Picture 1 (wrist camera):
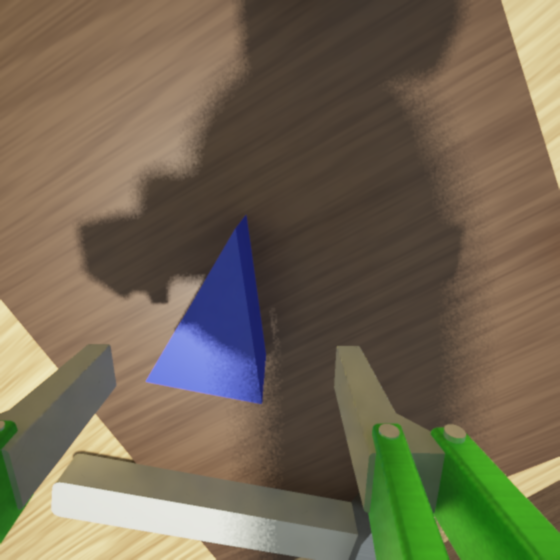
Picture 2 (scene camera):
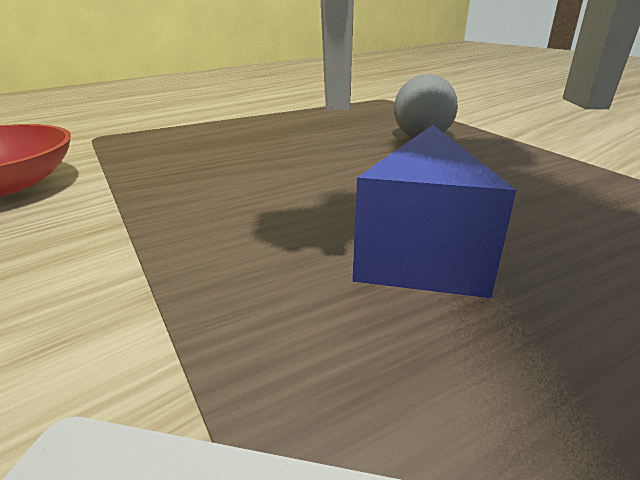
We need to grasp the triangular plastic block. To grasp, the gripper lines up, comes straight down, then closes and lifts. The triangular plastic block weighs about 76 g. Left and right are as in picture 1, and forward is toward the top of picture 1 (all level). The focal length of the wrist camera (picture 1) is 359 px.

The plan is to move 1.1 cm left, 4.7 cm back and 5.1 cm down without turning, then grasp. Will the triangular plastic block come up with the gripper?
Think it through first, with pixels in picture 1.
Open fingertips: [148, 393] and [298, 395]
Their height above the table: 1.3 cm
Way in: clear.
Between the pads: nothing. They close 0.8 cm to the side of it.
Answer: No

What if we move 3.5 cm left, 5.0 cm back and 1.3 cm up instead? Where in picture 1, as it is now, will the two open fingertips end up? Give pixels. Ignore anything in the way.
[21, 502] and [239, 504]

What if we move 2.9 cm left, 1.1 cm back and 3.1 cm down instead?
[85, 351] and [261, 352]

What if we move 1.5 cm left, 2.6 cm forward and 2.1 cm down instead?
[90, 281] and [292, 282]

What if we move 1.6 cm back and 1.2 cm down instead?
[131, 384] and [328, 386]

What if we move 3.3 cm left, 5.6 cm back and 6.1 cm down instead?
[117, 395] and [258, 396]
